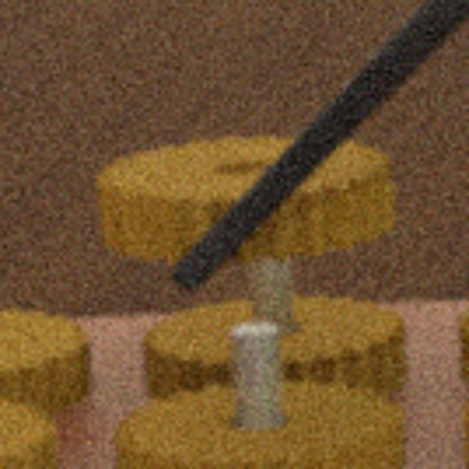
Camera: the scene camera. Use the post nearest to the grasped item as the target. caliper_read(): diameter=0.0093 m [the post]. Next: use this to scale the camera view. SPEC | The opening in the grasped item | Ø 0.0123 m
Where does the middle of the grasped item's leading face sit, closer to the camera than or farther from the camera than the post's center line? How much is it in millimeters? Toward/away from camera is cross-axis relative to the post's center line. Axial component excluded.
Unclear from this view: probably between 3.0 mm closer and 8.0 mm farther. I'd look again from closer, or from another side.
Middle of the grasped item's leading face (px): (248, 228)
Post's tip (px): (254, 328)
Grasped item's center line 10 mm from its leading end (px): (245, 179)
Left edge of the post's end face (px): (233, 330)
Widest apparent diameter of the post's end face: 41 px
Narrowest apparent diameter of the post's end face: 11 px
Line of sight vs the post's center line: 74.9°
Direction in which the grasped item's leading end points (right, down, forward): [0.04, 0.98, 0.20]
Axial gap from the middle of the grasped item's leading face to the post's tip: 20.2 mm
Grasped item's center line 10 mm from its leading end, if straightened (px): (245, 179)
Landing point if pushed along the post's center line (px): (254, 328)
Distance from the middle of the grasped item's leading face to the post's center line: 0.0 mm
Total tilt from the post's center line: 0.0°
